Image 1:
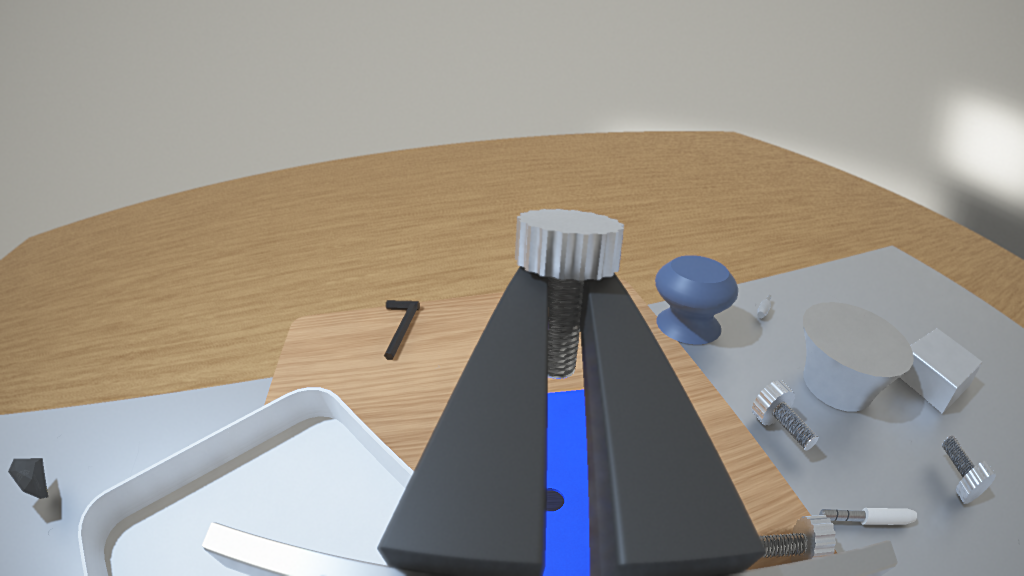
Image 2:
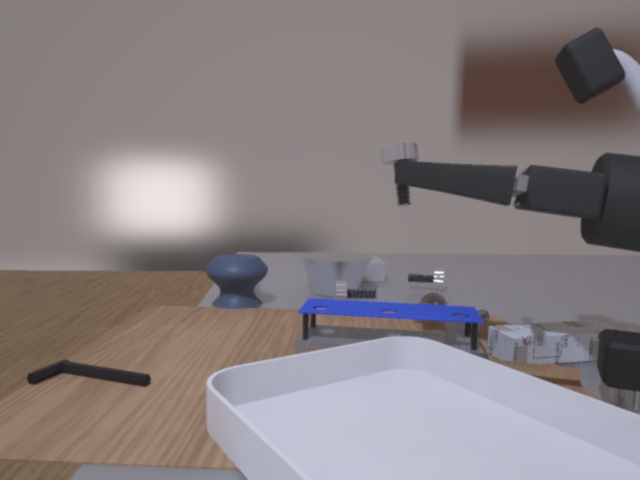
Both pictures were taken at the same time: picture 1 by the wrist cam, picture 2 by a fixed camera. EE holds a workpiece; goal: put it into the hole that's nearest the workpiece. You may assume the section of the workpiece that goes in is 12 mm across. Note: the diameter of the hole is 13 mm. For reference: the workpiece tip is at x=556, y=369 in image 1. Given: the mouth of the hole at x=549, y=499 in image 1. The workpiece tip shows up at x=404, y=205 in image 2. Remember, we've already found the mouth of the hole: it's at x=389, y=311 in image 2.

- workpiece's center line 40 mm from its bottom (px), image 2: x=399, y=154

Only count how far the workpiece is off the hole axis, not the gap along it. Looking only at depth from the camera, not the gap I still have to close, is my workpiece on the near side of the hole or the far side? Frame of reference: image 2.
It's on the near side.

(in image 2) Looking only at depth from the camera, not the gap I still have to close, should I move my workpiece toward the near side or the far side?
Toward the far side.
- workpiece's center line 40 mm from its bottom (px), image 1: x=569, y=241
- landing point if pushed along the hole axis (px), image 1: x=548, y=517
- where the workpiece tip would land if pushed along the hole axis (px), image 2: x=400, y=312
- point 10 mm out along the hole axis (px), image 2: x=389, y=298

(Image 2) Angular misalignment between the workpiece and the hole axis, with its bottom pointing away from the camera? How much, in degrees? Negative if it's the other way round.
-5

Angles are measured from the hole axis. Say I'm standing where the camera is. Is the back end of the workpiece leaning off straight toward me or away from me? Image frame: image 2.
Away
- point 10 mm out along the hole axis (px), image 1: x=550, y=486

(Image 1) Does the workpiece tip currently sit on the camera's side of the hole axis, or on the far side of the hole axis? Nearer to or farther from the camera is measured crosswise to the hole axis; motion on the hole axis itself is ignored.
camera's side

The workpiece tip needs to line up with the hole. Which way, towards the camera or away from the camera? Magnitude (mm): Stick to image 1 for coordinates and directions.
away, 9.4 mm
